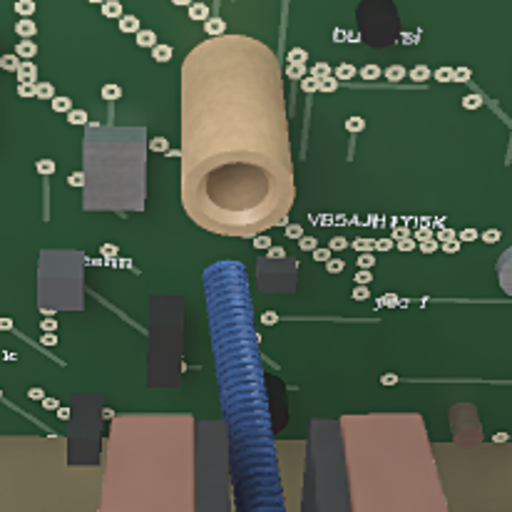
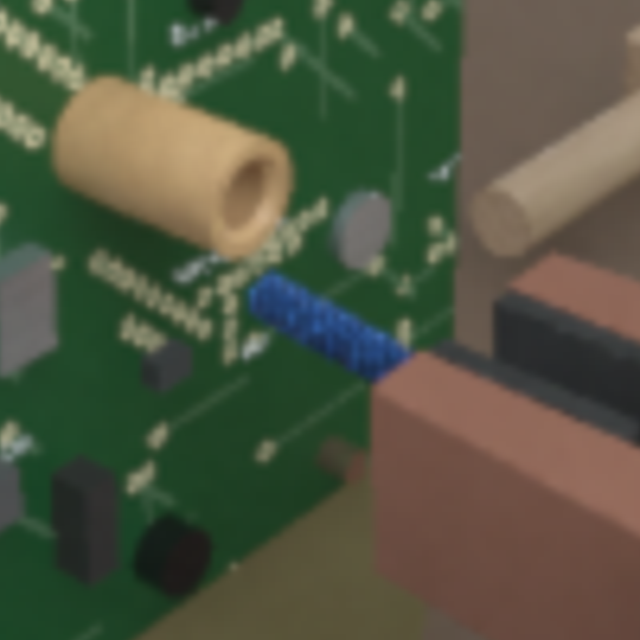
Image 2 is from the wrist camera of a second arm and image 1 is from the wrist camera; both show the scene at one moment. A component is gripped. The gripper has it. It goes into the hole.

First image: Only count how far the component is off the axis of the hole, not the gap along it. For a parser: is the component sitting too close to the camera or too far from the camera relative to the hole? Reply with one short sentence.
It is too far from the camera.
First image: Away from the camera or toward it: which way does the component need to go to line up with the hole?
toward
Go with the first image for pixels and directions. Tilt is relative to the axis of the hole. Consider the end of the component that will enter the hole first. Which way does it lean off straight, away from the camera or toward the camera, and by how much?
Toward the camera, 12°
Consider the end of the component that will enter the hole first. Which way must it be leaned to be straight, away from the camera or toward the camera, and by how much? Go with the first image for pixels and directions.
Away from the camera, 12°
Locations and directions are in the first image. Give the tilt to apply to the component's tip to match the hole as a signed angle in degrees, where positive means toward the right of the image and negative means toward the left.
+5°
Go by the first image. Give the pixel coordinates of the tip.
[224, 271]
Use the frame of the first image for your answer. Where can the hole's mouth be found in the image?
[238, 194]
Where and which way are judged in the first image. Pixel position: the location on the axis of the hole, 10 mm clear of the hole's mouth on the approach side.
[243, 280]
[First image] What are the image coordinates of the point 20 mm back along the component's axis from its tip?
[258, 497]
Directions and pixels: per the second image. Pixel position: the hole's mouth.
[251, 199]
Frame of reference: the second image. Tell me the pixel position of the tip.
[261, 293]
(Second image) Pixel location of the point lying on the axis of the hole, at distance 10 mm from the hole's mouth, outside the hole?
[350, 241]
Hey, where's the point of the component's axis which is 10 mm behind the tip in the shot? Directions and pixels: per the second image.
[365, 351]
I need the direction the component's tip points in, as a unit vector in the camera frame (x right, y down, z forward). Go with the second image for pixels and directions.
[-0.83, -0.43, 0.36]
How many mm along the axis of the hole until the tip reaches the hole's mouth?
1.7 mm
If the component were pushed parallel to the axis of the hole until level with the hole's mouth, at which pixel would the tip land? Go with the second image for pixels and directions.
[245, 286]
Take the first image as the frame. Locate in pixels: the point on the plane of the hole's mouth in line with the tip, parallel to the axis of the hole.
[223, 257]
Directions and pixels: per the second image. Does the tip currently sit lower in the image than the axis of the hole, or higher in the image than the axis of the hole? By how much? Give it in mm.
Lower, 6.4 mm
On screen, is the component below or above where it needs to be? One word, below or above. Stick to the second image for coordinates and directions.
below
